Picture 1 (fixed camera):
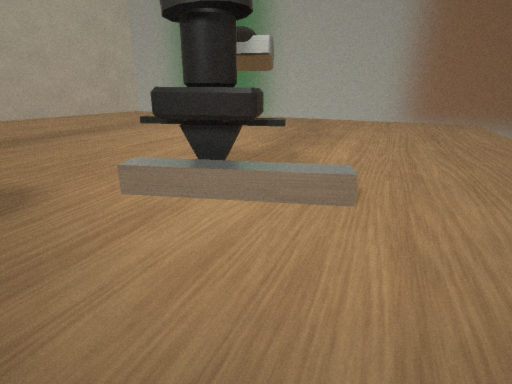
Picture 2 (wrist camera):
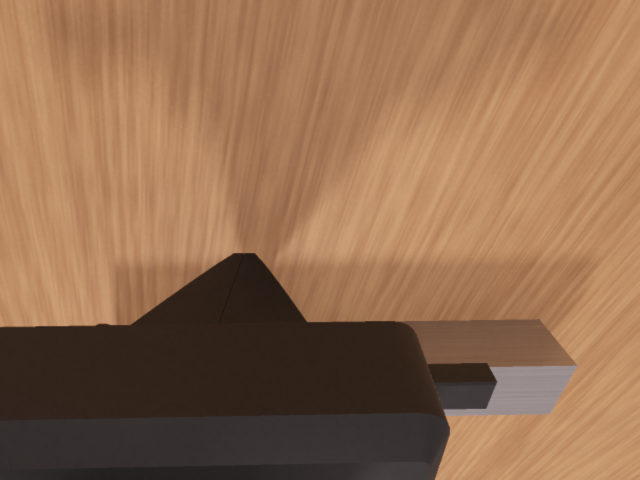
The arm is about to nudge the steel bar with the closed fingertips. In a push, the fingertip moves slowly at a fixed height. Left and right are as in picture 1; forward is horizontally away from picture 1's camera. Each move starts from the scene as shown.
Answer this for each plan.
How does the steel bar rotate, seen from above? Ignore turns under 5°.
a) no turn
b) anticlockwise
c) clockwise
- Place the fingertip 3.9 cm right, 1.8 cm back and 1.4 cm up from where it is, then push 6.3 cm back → c
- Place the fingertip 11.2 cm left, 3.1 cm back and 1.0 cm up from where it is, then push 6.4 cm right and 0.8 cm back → a
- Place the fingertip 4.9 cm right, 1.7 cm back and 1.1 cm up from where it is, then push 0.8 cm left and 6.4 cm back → c
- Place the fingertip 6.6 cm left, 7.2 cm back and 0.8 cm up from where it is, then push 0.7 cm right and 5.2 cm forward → c
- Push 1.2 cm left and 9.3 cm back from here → b
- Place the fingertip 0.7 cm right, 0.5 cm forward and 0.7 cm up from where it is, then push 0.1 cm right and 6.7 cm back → b
